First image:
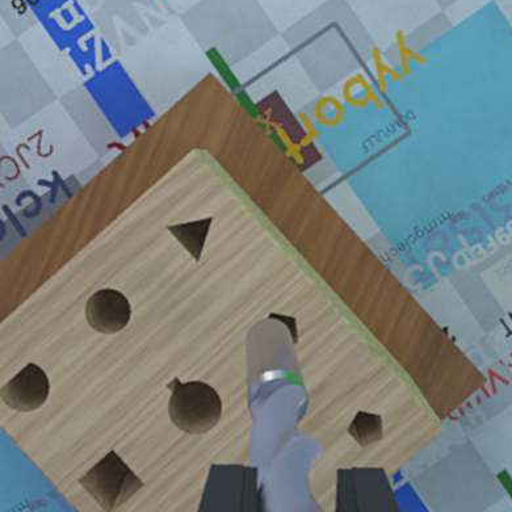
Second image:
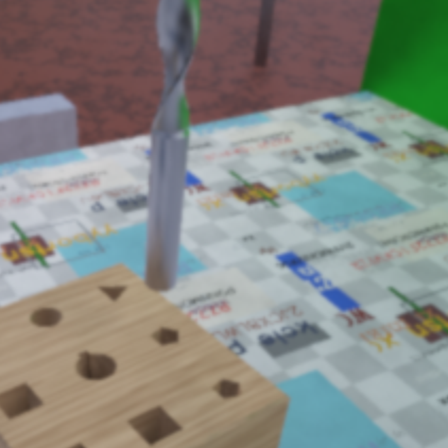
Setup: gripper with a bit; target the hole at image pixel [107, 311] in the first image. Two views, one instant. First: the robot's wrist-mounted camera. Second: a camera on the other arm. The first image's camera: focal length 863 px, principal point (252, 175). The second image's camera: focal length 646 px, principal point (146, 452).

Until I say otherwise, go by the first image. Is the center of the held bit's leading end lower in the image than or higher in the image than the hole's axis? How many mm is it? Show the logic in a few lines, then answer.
Leading end at (268, 340), hole at (107, 311)
Gap along the axis ≈ 20.8 mm
Pushed straight in, it lands at (268, 323)
Its miss has a component of 12.2 px toward the bottom of the picture
Scale that way ≈ 3.59 px/mm
Offset = 12.2 / 3.59 = 3.4 mm
So: 3.4 mm lower
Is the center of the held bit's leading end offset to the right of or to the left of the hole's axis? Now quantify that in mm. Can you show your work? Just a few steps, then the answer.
Leading end at (268, 340), hole at (107, 311)
Gap along the axis ≈ 20.8 mm
Pushed straight in, it lands at (268, 323)
Its miss has a component of 160.1 px to the right
Scale that way ≈ 3.6 px/mm
Offset = 160.1 / 3.6 = 44.5 mm
So: 44.5 mm right
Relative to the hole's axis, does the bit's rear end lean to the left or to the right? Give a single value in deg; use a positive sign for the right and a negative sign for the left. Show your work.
Leading end at (268, 340)
50 mm back along its center line: (277, 395)
If it were straight, that would be at (270, 395)
The difference has a component of 6.5 px to the right
At about 5.13 px/mm, that's 6.5 / 5.13 = 1.3 mm
Its rear end leans asin(1.3 / 50) = 1° that way, so its leading end points to the left
So: +1
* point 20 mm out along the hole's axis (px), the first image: (93, 325)
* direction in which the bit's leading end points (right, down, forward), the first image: [-0.01, -0.03, 1.00]
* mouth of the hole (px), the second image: (46, 317)
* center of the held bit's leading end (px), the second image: (160, 284)
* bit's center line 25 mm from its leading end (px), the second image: (164, 219)
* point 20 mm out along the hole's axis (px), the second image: (41, 272)
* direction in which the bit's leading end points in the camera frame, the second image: [-0.04, 0.67, 0.74]
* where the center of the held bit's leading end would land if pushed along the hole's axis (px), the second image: (158, 331)
